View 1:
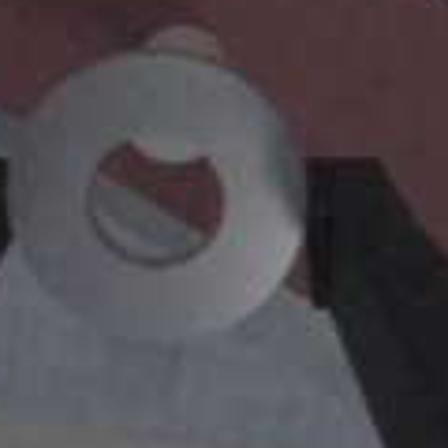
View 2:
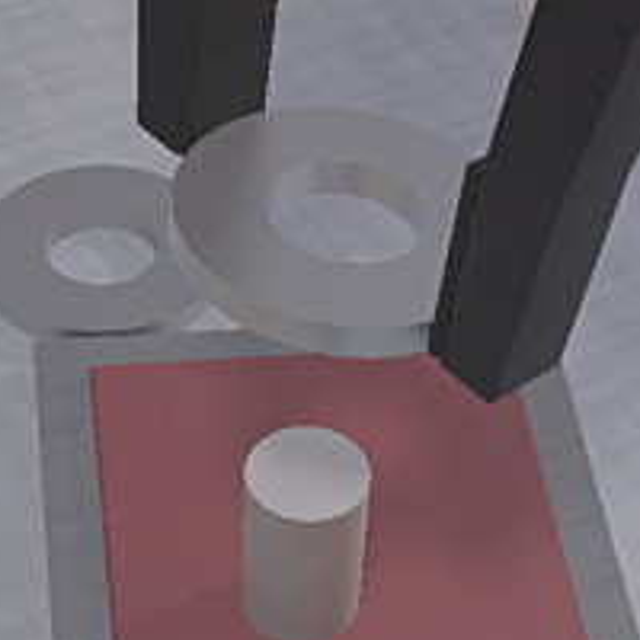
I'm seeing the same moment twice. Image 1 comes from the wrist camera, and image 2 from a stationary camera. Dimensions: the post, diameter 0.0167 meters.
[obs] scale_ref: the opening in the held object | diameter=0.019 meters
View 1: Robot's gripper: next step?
Tilt the held object's tail end 6 degrees away from the viewer, pivoting on its leading end. Shift the held object 3 mm away from the viewer. Then slide it straight on.
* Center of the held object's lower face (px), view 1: (157, 192)
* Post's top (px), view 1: (172, 116)
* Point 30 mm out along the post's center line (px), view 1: (159, 185)
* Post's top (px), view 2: (307, 472)
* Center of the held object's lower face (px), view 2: (342, 242)
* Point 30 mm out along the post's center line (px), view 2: (317, 308)
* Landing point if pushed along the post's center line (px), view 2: (326, 464)
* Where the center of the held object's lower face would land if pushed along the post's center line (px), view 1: (175, 100)

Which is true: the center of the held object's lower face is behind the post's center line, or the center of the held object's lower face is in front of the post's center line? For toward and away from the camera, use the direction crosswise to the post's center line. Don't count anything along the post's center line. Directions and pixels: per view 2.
Behind
